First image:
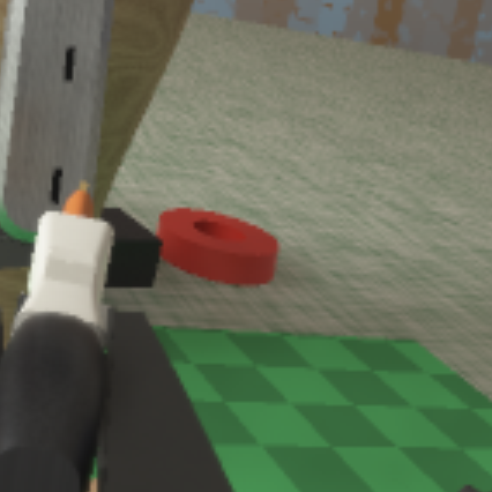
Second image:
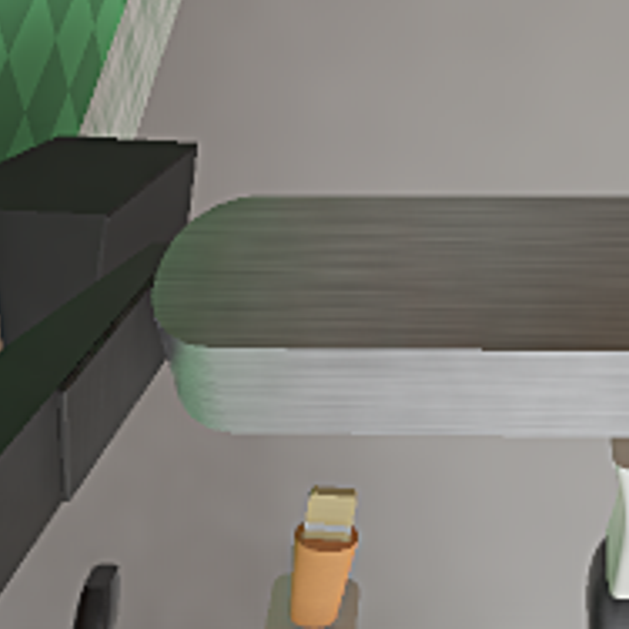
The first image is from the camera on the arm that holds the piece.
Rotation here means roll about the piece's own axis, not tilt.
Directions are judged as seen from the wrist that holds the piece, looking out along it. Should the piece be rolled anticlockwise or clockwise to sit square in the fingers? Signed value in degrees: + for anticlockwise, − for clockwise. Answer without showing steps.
11.4
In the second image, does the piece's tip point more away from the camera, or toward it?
Toward
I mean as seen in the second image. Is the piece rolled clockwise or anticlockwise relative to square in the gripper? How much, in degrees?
Anticlockwise, 11.4°
